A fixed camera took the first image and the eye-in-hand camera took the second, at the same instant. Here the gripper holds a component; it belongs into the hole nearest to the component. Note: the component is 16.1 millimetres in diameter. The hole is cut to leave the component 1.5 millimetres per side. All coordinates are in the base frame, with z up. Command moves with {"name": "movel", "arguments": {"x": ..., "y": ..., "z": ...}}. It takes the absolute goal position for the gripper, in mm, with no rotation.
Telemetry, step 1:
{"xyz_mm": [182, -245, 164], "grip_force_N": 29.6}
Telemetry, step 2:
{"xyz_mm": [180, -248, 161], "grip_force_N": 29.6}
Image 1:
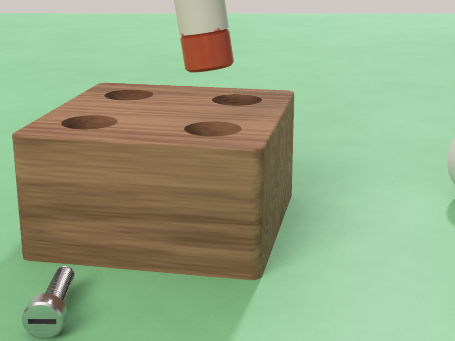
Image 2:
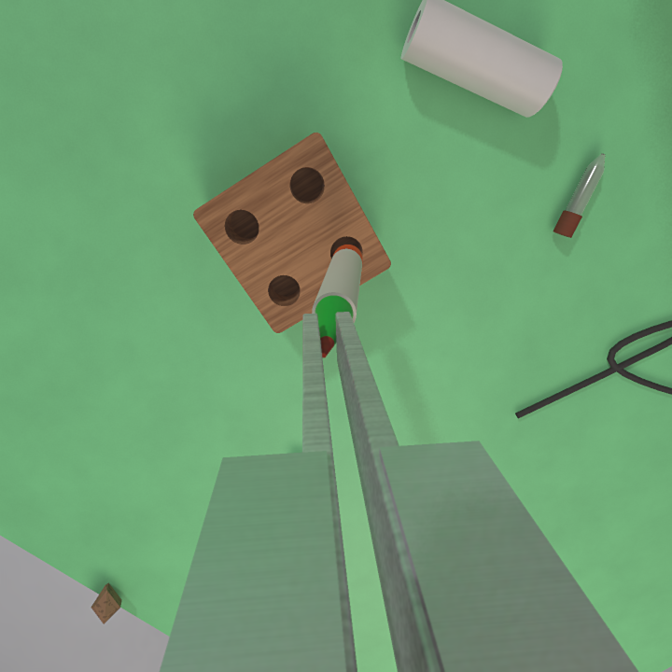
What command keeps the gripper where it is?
{"name": "movel", "arguments": {"x": 180, "y": -248, "z": 161}}
